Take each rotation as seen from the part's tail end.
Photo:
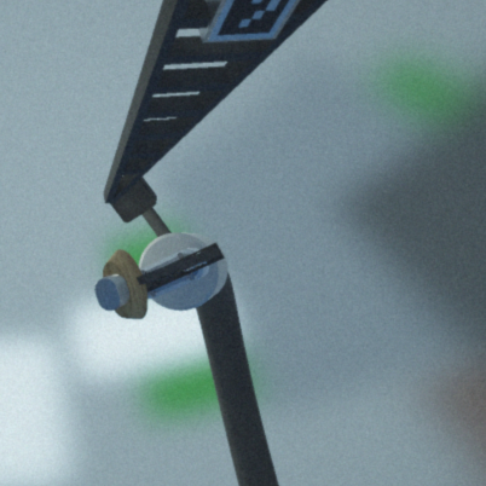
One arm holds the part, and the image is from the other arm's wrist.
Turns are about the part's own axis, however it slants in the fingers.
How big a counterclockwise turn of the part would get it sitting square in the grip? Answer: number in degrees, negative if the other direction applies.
-9
